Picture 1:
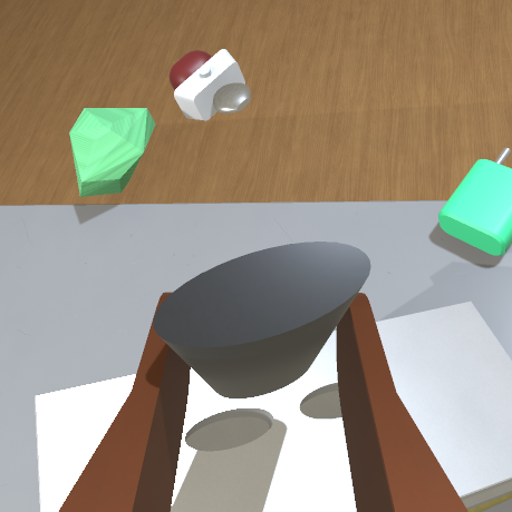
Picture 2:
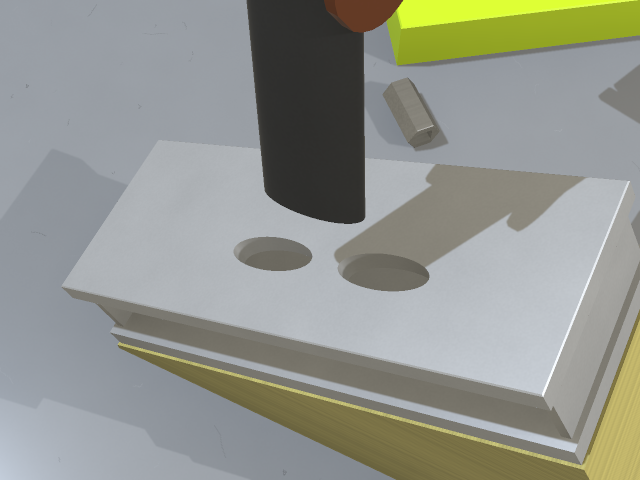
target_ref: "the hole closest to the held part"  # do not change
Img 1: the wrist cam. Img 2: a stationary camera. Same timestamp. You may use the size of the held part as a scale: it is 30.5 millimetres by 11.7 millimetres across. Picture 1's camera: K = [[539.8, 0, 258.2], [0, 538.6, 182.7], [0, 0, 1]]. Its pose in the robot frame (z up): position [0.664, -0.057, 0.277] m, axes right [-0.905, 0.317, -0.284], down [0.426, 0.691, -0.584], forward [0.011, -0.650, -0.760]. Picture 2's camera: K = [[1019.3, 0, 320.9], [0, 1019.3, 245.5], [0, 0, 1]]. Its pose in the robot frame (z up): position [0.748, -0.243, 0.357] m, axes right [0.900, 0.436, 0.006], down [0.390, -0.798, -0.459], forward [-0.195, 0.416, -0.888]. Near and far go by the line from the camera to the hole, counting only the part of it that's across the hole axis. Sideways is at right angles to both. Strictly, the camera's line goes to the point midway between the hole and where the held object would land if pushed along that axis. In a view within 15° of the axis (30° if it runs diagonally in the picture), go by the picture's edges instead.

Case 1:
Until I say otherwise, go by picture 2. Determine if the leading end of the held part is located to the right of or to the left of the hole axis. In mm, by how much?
left, 4.7 mm

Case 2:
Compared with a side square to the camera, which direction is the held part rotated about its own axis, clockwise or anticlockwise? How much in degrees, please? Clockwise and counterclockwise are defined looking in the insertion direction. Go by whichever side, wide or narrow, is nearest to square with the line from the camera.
clockwise, 32°

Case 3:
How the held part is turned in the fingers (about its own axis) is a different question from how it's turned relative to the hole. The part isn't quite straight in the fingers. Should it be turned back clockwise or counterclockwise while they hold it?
It should be turned back clockwise, 18 degrees.

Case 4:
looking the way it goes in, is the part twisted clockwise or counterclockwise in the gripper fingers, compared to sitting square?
counterclockwise

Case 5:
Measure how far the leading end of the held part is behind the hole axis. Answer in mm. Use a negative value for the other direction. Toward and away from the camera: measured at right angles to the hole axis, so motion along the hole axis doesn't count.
3.7

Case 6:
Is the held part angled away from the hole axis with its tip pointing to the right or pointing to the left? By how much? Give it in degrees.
left, 24°

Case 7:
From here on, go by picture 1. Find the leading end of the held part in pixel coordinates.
[263, 373]

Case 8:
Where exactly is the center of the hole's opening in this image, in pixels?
[230, 428]

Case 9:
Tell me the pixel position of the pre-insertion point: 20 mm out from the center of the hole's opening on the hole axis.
[240, 402]

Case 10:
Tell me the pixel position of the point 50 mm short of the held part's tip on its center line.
[264, 347]

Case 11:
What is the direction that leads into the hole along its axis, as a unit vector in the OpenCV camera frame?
[-0.18, 0.72, 0.67]

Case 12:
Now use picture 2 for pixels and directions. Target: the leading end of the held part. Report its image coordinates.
[313, 202]

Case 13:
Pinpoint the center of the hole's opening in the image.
[382, 271]

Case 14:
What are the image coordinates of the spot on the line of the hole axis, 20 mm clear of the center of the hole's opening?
[354, 230]

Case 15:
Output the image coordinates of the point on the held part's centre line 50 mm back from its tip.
[305, 38]

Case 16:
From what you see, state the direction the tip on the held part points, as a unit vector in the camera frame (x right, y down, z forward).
[0.04, 0.73, 0.68]

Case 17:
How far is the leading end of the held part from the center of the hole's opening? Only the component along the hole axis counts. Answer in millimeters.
33.3 mm

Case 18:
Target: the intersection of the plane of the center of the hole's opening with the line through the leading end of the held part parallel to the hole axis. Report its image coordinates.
[363, 273]

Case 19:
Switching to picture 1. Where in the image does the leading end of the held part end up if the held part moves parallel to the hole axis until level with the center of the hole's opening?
[245, 419]
